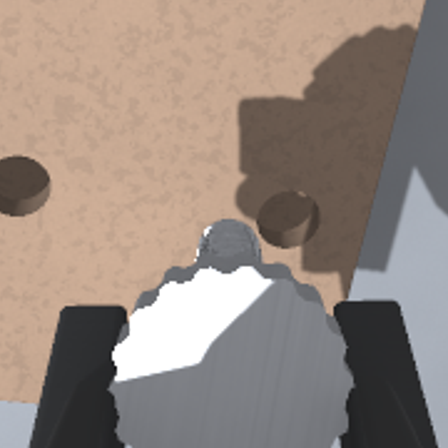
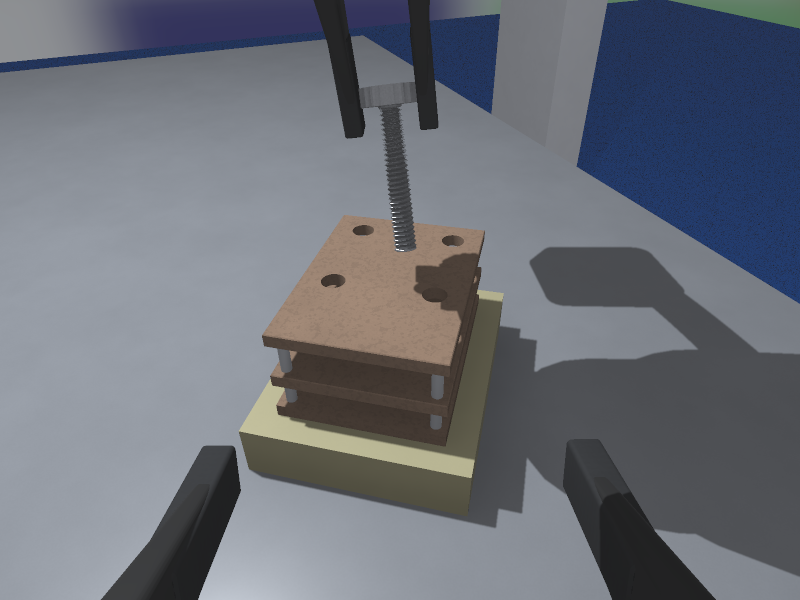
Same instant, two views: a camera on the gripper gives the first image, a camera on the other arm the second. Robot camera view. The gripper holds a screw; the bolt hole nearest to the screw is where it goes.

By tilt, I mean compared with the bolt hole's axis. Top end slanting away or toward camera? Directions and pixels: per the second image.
away
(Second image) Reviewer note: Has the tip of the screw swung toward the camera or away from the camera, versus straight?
The tip has swung 18° toward the camera.
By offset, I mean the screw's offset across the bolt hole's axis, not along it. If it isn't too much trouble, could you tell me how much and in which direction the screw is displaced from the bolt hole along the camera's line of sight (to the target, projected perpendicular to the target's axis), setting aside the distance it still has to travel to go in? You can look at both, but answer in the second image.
6.4 mm away from the camera
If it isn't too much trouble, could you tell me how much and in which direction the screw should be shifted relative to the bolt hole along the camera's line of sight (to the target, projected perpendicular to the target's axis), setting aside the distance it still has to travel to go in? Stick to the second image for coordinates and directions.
6.4 mm toward the camera
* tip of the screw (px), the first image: x=228, y=248
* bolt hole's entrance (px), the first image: x=288, y=219
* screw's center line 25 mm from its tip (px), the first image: x=229, y=286
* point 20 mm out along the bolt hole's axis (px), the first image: x=310, y=279
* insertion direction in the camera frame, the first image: [-0.12, -0.31, 0.94]
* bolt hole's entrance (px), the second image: x=434, y=294
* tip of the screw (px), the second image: x=405, y=249
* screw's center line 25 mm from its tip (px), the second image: x=399, y=191
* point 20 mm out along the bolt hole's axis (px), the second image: x=436, y=256
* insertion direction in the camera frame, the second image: [0.01, 0.80, 0.60]
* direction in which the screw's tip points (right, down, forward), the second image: [0.11, 0.94, 0.31]
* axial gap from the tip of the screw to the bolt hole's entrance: 19.6 mm
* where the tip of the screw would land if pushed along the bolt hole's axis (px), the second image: x=405, y=286
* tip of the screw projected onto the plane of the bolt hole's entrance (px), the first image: x=214, y=192
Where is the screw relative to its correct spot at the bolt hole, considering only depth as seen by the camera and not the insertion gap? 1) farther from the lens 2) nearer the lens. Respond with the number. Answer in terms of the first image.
2
